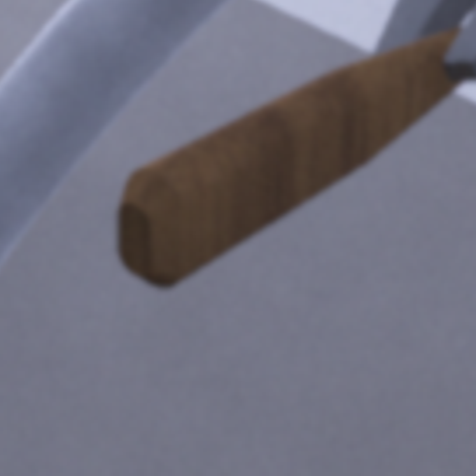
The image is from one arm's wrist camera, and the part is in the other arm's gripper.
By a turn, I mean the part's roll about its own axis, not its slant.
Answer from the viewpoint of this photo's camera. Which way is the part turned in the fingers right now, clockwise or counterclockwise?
clockwise
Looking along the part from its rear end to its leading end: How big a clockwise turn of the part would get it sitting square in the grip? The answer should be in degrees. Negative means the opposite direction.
13
